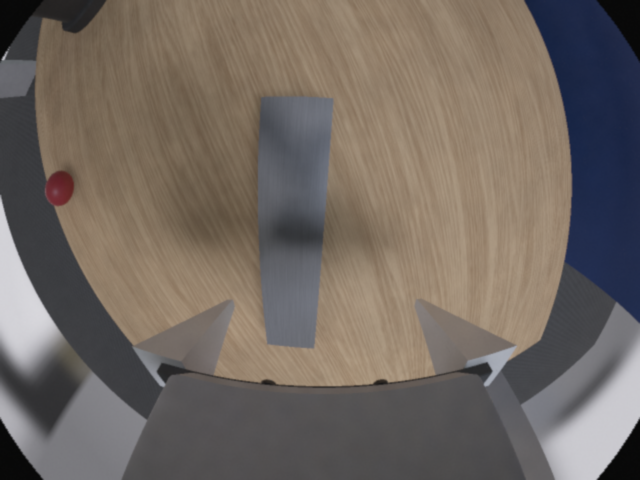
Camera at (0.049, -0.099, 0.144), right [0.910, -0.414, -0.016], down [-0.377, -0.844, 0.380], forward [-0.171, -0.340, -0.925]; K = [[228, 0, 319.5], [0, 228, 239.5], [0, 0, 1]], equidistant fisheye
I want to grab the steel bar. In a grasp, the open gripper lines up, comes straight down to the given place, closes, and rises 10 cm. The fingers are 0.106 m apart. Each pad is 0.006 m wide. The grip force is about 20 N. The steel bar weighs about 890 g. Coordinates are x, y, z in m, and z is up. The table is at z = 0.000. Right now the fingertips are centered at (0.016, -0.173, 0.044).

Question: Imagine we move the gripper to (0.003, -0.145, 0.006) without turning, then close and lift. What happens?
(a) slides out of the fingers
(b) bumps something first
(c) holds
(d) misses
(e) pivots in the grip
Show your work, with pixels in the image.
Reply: Open fingertips: (217, 245) and (368, 244)
Their height above the table: 0.006 m
Way in: clear.
The fingers overlap it by 0.009 m from their tips.
Width at the pads: 0.040 m
Once gripped, the pads press on it about 5° from head-on.
Weight: about 890 g
Center of mass: (291, 244), 0.001 m horizontally from the middle of where it's gripped
The pads can hold that.
Answer: c
